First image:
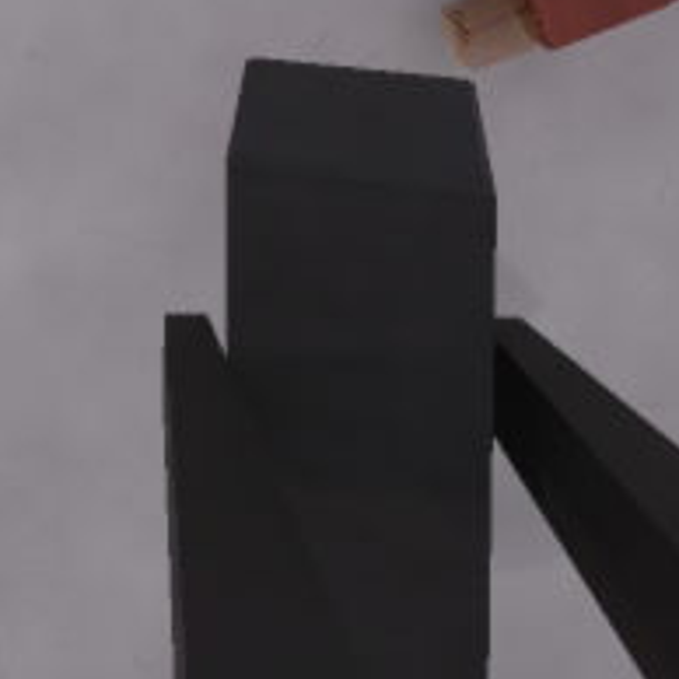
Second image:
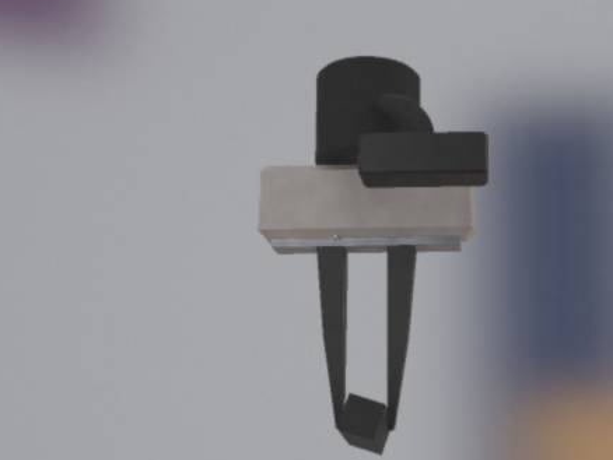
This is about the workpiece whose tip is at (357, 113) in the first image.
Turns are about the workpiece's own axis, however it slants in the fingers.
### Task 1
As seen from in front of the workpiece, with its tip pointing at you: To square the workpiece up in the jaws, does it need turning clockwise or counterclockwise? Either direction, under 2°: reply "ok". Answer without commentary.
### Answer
counterclockwise
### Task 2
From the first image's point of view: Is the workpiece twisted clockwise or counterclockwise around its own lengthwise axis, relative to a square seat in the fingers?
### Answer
clockwise
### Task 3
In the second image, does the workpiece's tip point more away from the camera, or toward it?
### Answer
toward
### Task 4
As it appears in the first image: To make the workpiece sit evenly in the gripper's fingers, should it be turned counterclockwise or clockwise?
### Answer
counterclockwise
